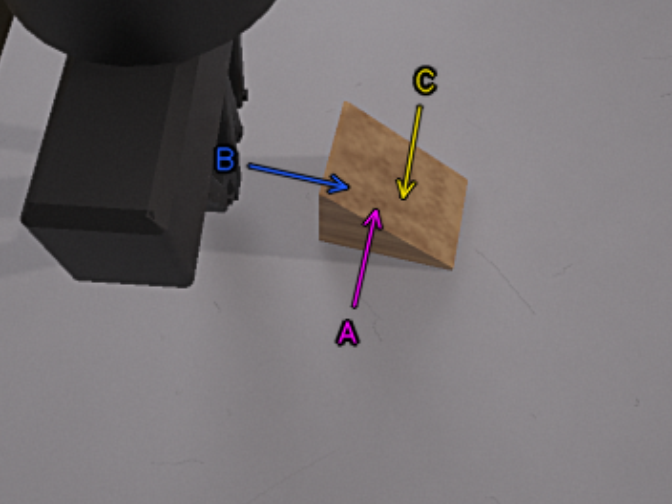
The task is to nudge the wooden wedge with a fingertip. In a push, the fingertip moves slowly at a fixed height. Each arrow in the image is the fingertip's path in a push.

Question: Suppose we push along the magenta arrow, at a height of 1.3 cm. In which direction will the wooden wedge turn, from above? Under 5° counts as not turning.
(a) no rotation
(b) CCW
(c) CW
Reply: a
